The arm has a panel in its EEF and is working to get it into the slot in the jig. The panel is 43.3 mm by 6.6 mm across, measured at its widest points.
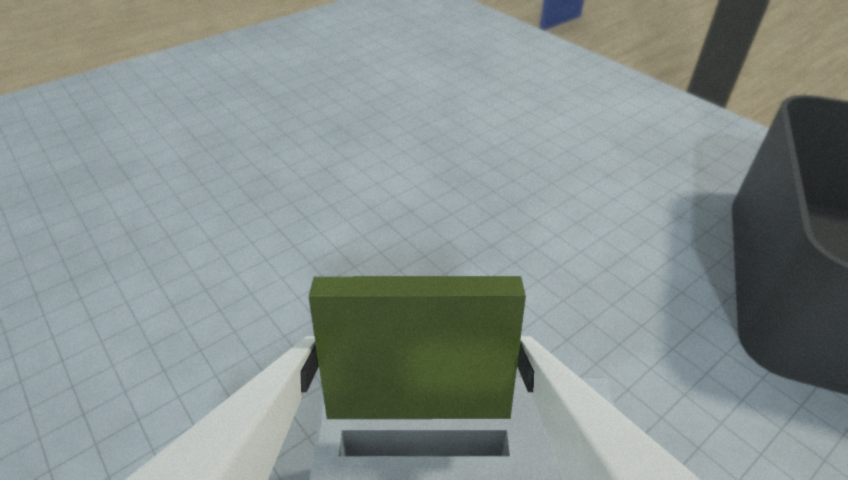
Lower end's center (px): (418, 408)
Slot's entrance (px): (424, 442)
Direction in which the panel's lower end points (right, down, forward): [0.00, 0.83, 0.55]
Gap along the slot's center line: 16.9 mm
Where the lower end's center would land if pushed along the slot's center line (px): (419, 442)
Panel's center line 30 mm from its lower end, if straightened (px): (417, 332)
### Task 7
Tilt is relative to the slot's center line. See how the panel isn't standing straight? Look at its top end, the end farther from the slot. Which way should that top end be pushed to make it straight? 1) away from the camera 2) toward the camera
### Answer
2
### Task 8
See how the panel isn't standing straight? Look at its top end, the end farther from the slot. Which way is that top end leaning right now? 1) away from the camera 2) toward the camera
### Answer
1
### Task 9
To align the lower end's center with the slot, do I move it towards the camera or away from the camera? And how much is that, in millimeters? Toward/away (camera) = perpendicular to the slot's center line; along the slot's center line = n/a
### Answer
Towards, 0.2 mm
